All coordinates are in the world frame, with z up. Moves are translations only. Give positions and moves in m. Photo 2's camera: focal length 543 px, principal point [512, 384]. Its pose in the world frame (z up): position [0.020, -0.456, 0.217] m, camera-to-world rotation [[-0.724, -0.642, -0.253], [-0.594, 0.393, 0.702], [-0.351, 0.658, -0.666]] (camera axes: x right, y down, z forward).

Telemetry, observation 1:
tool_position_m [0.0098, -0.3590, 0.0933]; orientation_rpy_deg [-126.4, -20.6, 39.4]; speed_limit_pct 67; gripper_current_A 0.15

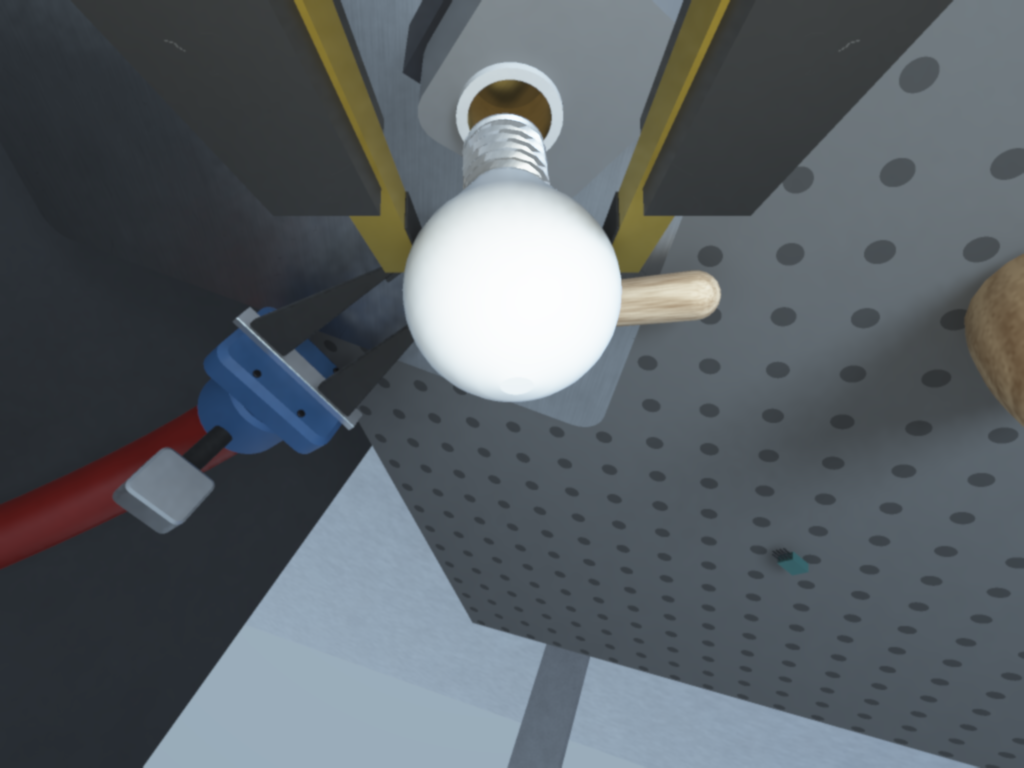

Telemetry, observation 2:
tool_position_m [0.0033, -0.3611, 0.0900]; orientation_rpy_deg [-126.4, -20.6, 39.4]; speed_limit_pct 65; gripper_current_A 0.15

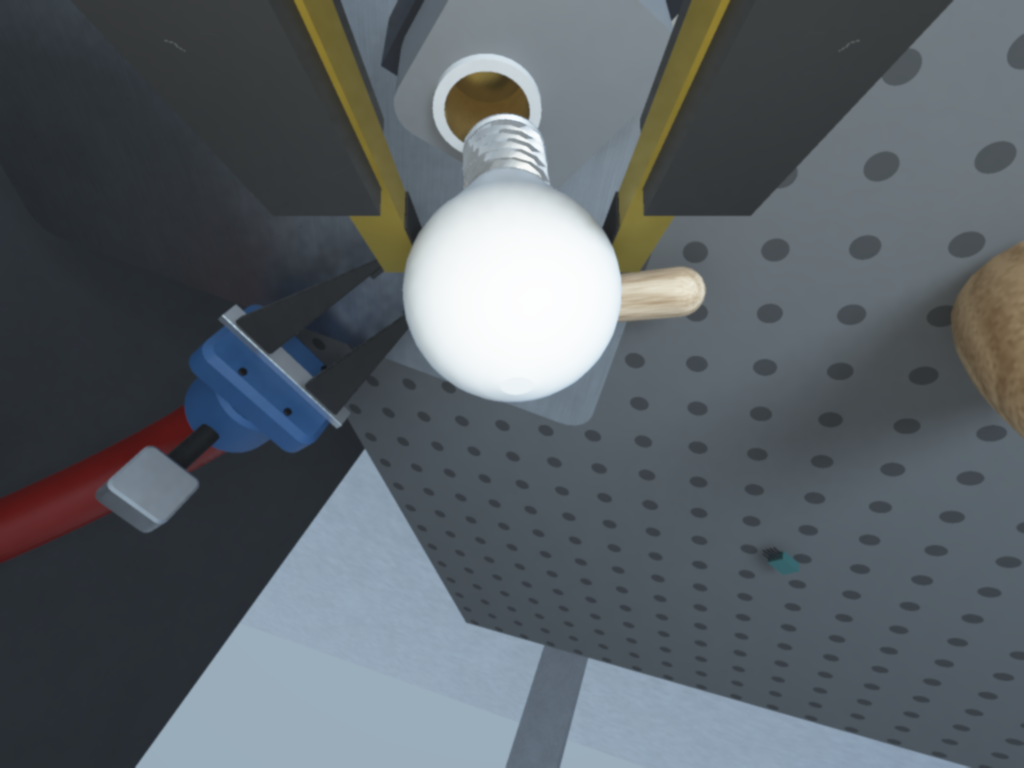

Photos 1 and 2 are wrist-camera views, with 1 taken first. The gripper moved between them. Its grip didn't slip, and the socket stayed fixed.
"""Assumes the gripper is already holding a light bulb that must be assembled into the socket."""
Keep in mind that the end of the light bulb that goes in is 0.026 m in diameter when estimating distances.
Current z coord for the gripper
0.0900 m
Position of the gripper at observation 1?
[0.0098, -0.3590, 0.0933]
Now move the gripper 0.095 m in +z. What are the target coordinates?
[0.0033, -0.3611, 0.1850]
